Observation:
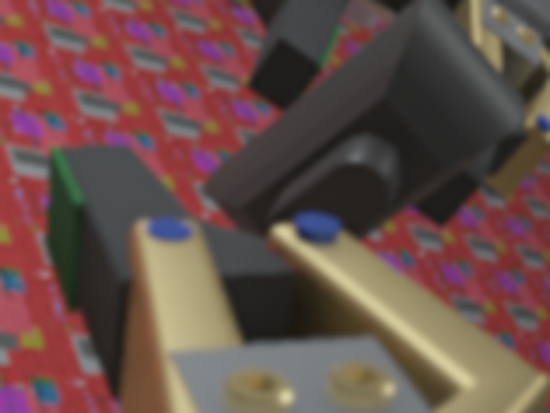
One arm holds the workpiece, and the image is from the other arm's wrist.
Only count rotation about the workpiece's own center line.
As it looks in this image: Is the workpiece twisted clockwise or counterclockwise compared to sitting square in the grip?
Clockwise

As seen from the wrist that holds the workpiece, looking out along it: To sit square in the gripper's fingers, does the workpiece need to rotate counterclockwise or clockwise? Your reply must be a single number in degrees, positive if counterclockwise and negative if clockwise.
-13

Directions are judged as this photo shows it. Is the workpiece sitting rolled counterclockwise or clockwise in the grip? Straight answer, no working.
Clockwise

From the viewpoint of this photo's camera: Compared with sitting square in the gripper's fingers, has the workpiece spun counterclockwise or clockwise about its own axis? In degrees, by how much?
Clockwise, 13°
